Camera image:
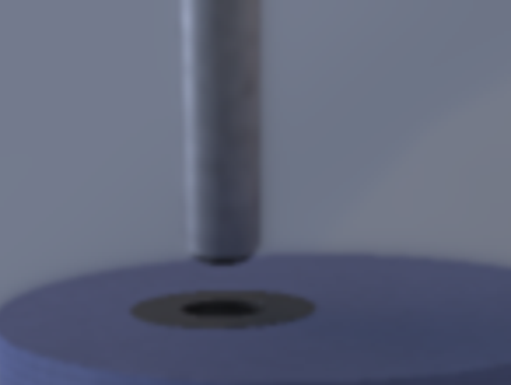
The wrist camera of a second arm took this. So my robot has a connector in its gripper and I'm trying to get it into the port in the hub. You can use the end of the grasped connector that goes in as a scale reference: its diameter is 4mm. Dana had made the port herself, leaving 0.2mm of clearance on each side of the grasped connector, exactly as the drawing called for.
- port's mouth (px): (223,309)
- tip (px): (221,256)
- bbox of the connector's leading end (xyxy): [193, 247, 249, 266]
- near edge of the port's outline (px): (223,318)
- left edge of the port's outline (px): (180,310)
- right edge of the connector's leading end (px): (249,256)
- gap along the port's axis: 2.7 mm
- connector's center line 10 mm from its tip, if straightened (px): (212,34)
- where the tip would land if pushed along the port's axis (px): (224,311)
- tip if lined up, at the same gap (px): (221,254)
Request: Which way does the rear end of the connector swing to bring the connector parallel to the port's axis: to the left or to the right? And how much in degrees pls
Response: 2° left
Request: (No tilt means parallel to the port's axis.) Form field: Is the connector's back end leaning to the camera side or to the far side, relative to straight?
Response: The back end leans 9° to the camera side.
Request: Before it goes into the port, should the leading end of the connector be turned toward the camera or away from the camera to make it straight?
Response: toward
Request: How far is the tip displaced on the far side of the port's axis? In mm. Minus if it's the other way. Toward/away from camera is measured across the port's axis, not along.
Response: -0.5
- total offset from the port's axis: 0.5 mm
